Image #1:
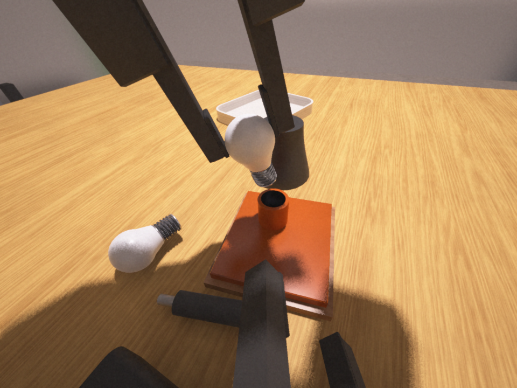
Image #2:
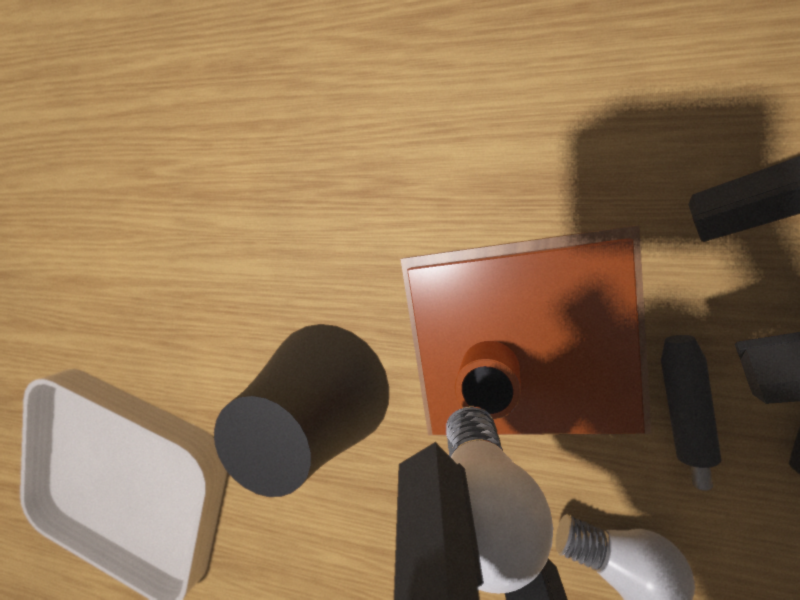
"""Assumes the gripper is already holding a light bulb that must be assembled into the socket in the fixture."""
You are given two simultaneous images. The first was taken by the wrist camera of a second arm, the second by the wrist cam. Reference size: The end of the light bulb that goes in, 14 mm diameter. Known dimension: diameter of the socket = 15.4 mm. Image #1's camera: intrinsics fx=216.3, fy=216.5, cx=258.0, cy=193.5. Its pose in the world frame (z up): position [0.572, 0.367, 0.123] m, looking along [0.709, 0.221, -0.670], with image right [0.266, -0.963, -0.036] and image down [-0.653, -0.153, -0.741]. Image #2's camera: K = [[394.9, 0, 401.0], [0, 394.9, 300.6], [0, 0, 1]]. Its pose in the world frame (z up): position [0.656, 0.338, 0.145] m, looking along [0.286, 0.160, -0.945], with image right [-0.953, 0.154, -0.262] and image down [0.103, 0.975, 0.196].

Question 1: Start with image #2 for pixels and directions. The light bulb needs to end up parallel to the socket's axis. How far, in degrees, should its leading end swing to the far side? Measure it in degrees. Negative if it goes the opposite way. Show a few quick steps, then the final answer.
Leading end at [470, 425]
30 mm back along its center line: [489, 519]
If it were straight, that would be at [456, 495]
The difference has a component of 18.9 px to the far side
At about 4.06 px/mm, that's 18.9 / 4.06 = 4.7 mm
Its tail end leans asin(4.7 / 30) = 9° that way, so its leading end points to the near side
Answer: +9

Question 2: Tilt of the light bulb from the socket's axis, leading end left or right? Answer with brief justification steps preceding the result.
Leading end at [470, 425]
30 mm back along its center line: [489, 519]
If it were straight, that would be at [456, 495]
The difference has a component of 37.8 px right
At about 4.91 px/mm, that's 37.8 / 4.91 = 7.7 mm
Its tail end leans asin(7.7 / 30) = 15° that way, so its leading end points left
Answer: Left

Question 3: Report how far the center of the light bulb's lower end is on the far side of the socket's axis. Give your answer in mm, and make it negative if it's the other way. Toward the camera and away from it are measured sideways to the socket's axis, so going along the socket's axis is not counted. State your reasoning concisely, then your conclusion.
Image #2: leading end at [470, 425], socket at [486, 390]
Image #1: leading end at [265, 179], socket at [273, 198]
Let g be the gap along the axis, d the offset away from image #2's camera, and s the offset to the right in image #2
s ≈ -3.0 mm
In image #2 it looks 10.4 mm out along the axis: 0.41 g + 0.91 d + 0.03 s = 10.4
In image #1 it looks 11.7 mm out along the axis: 0.73 g + 0.32 d - 0.61 s = 11.7
Solving: g = 10.6 mm, d = 6.8 mm
Answer: +6.8

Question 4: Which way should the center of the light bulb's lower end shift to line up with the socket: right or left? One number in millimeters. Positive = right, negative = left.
+3.0
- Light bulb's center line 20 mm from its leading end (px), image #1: [255, 154]
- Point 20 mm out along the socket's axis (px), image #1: [273, 172]
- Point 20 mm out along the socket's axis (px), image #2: [482, 422]
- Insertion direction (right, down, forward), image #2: [0.26, -0.20, 0.94]
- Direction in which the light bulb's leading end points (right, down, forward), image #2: [0.02, -0.38, 0.92]
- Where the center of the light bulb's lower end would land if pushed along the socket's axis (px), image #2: [473, 408]
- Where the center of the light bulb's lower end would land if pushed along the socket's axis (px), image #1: [266, 192]

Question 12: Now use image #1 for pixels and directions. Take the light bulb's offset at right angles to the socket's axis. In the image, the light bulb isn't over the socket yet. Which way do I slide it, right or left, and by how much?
Right, 4.5 mm

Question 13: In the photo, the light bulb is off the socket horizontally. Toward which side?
The left side
